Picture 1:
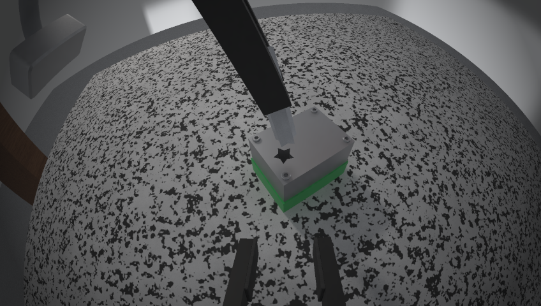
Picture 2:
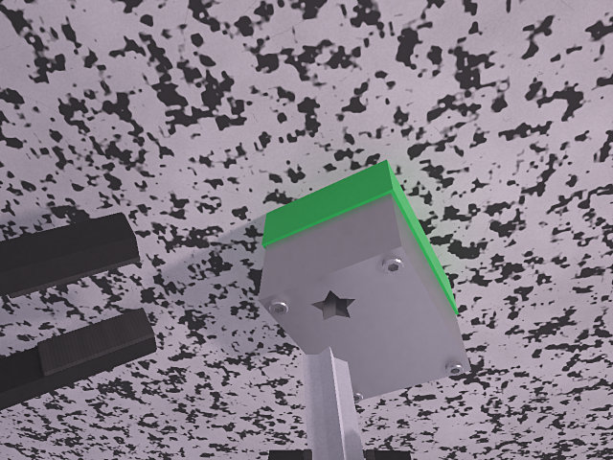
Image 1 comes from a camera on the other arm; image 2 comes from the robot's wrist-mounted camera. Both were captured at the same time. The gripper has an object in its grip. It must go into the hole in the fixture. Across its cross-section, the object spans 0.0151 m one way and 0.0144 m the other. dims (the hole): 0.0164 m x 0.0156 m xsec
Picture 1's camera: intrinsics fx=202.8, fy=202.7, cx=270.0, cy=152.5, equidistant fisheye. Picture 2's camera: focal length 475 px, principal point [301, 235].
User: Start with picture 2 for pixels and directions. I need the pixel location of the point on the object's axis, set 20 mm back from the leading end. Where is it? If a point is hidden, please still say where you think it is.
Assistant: [328, 410]
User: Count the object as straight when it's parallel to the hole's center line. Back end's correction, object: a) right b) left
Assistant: b
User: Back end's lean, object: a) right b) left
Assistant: a
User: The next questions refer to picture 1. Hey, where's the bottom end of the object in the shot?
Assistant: [286, 139]
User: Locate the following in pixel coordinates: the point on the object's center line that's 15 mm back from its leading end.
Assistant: [282, 124]
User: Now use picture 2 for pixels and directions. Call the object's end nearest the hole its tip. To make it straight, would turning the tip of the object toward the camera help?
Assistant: Yes
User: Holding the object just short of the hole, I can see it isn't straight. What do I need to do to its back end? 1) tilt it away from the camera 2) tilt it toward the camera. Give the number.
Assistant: 1
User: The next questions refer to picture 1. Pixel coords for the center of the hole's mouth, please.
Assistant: [283, 155]
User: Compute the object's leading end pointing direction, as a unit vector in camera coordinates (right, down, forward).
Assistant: [0.26, 0.63, 0.73]
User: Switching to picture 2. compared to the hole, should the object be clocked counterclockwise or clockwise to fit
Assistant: counterclockwise
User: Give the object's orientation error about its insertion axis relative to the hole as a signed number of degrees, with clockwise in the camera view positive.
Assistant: 25°
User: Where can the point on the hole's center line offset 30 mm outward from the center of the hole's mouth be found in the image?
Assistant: [335, 378]
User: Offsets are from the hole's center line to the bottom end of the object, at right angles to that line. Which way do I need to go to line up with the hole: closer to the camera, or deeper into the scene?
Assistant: Closer to the camera.
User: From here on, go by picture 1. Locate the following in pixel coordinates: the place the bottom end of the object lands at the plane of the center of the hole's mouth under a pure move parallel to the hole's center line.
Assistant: [286, 158]
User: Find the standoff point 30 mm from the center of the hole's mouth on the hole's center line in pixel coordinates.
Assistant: [283, 128]
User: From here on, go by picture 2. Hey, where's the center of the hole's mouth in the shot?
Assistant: [333, 306]
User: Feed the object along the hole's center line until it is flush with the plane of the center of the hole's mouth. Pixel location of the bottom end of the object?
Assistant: [323, 309]
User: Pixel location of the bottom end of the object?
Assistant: [323, 362]
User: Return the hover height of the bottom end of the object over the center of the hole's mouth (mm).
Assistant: 22.9 mm
